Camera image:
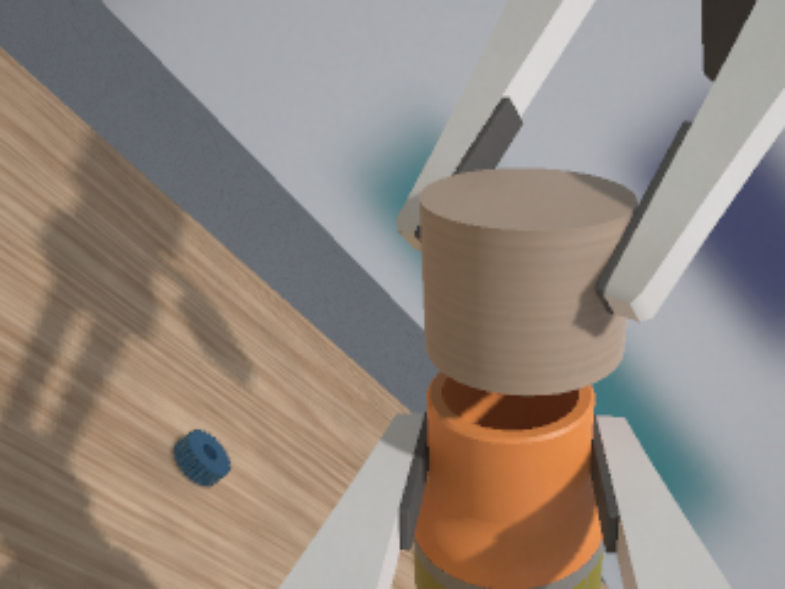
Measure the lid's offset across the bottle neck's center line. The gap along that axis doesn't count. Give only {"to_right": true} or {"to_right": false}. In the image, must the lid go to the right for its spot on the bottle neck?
{"to_right": false}
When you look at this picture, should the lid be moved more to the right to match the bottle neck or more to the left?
left
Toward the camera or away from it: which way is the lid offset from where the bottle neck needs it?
Away
